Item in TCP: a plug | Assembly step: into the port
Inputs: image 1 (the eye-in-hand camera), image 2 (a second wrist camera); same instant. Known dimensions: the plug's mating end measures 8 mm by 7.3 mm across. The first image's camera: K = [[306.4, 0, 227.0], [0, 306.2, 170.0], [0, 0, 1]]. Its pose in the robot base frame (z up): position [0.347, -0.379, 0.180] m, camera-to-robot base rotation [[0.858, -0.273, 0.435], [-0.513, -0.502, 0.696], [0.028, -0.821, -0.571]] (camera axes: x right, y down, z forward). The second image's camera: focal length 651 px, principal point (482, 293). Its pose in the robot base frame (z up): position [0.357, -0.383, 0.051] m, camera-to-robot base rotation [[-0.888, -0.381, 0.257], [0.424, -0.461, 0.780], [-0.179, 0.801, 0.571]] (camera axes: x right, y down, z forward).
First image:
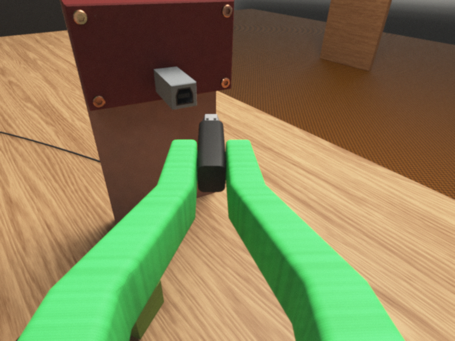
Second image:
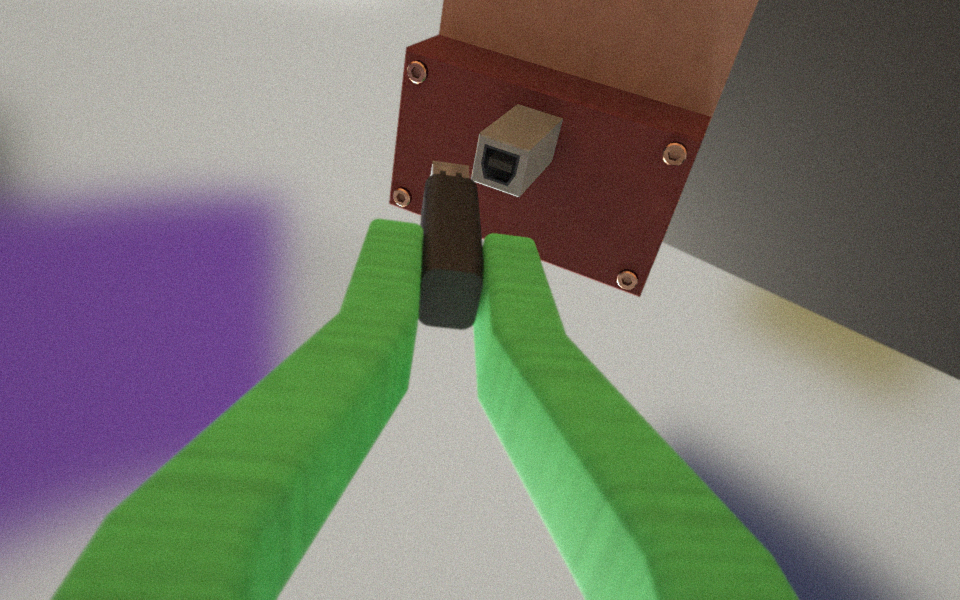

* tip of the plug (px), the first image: (211, 120)
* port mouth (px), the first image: (184, 96)
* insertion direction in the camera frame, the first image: [-0.47, -0.52, 0.72]
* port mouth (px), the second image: (499, 166)
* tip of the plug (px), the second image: (448, 177)
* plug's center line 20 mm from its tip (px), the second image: (448, 221)
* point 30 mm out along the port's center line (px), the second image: (450, 210)
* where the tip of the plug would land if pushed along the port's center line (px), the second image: (487, 145)
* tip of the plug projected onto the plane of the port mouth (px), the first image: (192, 103)
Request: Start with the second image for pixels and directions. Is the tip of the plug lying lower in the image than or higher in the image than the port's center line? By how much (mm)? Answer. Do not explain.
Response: 5 mm higher
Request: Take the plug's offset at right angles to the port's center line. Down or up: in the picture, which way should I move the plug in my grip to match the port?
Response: down
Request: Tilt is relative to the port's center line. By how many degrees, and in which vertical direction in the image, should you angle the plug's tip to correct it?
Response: 4.2° down
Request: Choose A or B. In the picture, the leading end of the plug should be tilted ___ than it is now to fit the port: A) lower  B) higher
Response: A
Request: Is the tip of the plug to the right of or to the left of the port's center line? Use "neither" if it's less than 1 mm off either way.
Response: left
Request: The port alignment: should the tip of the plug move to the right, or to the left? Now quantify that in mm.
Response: 3 mm right
